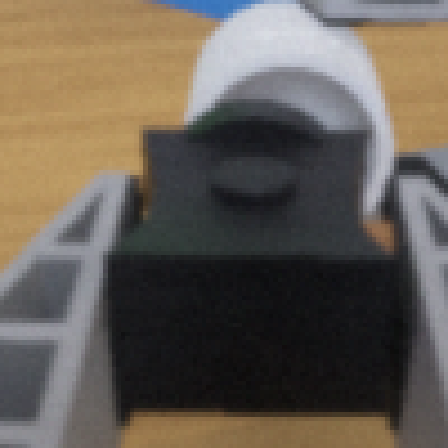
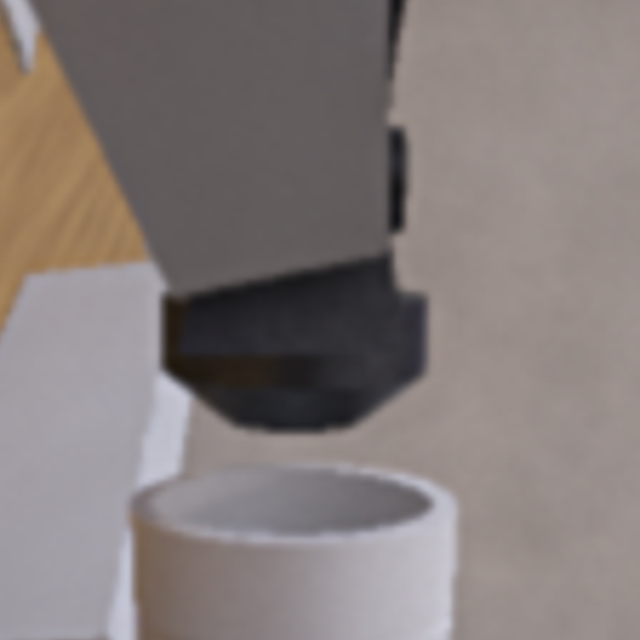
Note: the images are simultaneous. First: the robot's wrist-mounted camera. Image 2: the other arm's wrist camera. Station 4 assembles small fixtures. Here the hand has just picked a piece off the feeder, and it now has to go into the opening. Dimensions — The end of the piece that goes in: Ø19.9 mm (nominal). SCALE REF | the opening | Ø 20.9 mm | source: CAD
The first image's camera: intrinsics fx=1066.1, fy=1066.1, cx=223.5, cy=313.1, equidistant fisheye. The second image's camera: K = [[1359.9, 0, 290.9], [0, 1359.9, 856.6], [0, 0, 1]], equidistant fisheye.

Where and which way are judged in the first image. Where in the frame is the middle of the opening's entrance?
(287, 154)
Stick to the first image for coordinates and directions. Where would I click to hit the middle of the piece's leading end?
(255, 171)
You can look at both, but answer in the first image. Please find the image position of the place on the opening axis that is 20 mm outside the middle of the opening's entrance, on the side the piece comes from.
(290, 232)
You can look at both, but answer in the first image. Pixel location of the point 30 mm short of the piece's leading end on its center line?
(250, 311)
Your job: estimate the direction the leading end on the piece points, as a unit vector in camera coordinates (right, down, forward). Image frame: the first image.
[0.04, -0.51, 0.86]
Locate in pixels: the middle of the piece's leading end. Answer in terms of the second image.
(293, 421)
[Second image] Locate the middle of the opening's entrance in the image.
(292, 498)
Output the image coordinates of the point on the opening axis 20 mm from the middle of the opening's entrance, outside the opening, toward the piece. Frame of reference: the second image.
(294, 230)
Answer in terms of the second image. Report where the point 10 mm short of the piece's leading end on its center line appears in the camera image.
(294, 291)
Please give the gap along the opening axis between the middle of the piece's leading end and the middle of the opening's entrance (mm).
5 mm
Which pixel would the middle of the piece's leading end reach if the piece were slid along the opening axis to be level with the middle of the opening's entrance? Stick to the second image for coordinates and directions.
(293, 487)
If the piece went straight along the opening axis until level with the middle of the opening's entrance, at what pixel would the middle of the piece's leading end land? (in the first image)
(255, 153)
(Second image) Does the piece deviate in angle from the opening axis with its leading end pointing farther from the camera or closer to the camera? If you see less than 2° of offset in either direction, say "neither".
neither
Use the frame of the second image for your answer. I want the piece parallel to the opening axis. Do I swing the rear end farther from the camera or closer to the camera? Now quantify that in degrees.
0°
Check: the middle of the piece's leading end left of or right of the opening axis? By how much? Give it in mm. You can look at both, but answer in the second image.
0 mm
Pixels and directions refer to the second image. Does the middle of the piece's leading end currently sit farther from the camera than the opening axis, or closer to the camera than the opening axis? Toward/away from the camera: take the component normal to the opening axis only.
Farther
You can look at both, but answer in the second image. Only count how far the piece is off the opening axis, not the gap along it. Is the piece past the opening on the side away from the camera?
Yes
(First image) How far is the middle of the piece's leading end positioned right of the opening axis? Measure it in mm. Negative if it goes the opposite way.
-4
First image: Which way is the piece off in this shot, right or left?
It's off to the left.
